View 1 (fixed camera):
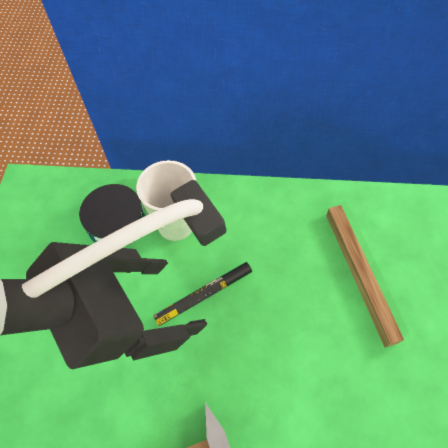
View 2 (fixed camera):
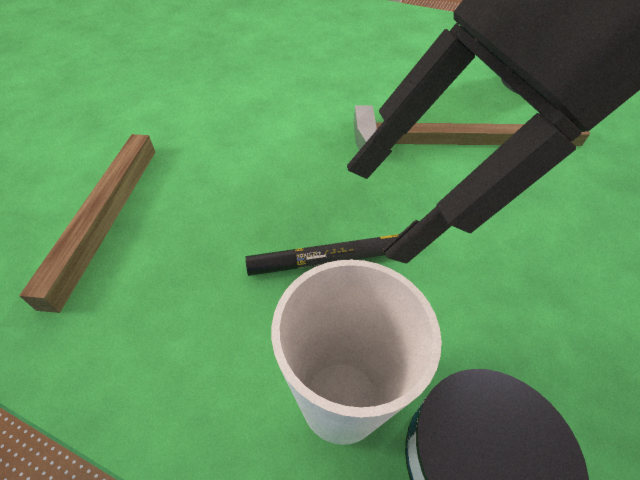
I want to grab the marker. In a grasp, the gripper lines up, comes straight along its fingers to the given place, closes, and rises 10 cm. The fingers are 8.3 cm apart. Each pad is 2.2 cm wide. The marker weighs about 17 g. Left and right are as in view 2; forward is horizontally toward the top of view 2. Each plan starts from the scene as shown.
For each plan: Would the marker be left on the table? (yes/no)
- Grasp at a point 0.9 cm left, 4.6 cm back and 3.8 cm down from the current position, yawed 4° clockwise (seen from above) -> yes
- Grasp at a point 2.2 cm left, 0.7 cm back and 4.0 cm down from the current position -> no
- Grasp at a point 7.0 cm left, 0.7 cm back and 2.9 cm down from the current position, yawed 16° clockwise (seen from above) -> yes
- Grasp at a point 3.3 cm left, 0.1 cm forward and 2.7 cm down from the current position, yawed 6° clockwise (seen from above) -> yes
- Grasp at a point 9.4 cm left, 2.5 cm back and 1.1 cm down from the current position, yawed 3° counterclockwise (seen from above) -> yes
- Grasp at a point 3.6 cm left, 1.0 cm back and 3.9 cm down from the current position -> no
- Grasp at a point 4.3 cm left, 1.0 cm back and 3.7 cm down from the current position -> no
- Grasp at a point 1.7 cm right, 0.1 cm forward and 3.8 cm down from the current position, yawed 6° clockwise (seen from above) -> no
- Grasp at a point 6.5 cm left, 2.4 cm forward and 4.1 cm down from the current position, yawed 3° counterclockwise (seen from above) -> yes
